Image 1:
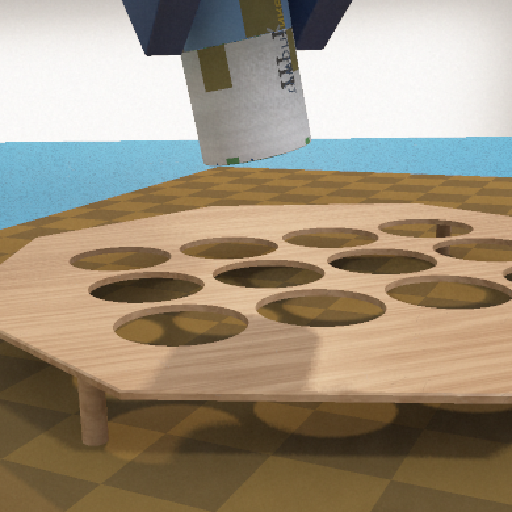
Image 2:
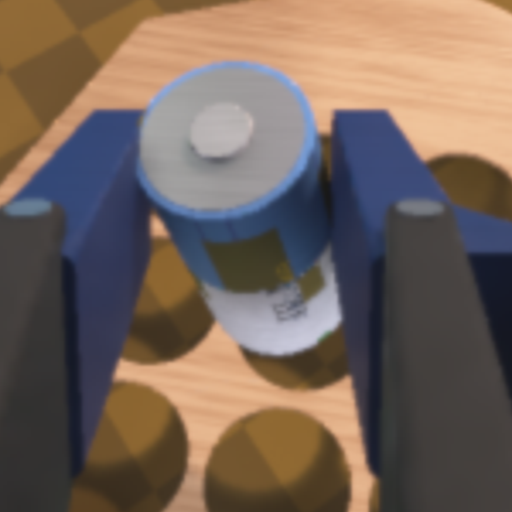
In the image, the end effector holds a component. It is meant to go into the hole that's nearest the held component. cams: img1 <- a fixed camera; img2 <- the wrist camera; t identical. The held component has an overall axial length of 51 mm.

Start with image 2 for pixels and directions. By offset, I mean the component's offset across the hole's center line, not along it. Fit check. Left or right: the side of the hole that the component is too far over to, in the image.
Left
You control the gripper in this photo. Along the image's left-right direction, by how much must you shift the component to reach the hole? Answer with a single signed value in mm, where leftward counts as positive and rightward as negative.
-4.5 mm
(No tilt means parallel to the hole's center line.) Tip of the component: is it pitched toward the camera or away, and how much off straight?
Toward, 2.6°
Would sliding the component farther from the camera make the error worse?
No
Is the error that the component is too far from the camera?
No
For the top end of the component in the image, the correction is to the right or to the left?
right
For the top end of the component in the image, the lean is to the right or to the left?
left
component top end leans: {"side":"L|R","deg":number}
{"side":"L","deg":10.2}
